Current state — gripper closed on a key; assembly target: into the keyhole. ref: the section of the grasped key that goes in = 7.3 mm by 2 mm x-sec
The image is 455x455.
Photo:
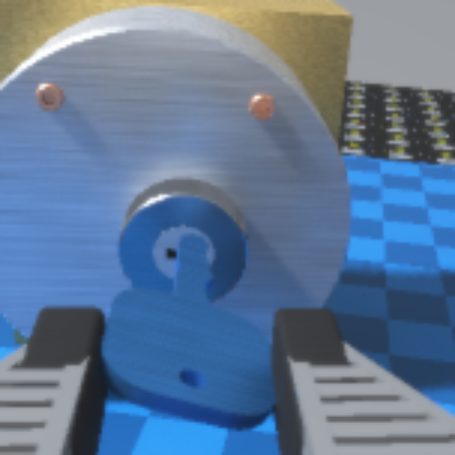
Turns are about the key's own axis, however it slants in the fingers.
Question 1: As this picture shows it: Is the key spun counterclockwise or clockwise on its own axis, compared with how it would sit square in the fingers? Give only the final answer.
clockwise
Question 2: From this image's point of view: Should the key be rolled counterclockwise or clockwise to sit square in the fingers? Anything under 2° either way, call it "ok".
counterclockwise
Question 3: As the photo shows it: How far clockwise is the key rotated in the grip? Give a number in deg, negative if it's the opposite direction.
+19
